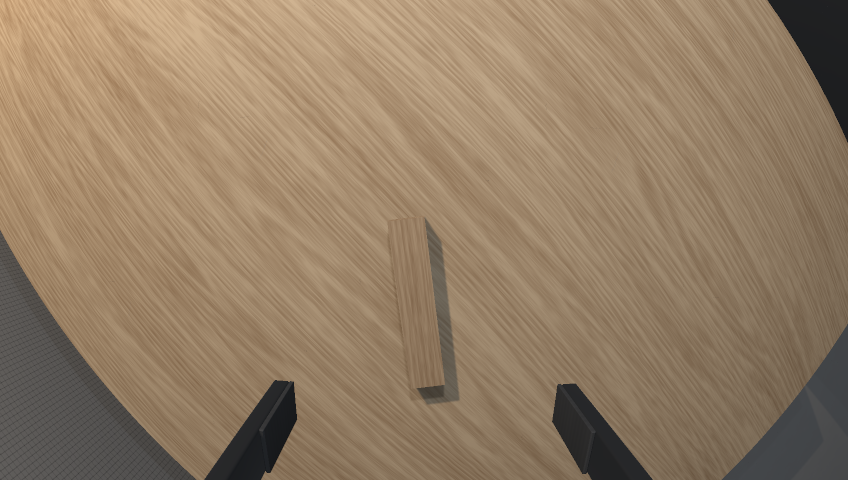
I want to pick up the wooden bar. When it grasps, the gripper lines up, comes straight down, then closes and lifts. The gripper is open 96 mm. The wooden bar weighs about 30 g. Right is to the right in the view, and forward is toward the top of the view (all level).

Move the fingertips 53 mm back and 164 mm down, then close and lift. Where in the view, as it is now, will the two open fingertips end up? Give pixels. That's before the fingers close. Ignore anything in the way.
(358, 363) and (484, 365)

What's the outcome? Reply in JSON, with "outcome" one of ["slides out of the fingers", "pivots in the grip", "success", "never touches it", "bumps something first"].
{"outcome": "success"}

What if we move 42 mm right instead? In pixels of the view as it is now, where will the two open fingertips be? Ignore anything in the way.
(410, 404) and (651, 391)

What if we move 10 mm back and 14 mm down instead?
(306, 406) and (542, 408)

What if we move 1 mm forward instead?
(295, 397) and (554, 399)

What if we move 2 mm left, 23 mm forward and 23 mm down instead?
(301, 324) and (538, 327)

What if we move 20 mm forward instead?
(290, 352) and (559, 355)

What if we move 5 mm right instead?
(310, 401) and (568, 401)

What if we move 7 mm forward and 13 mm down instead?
(302, 370) and (546, 373)
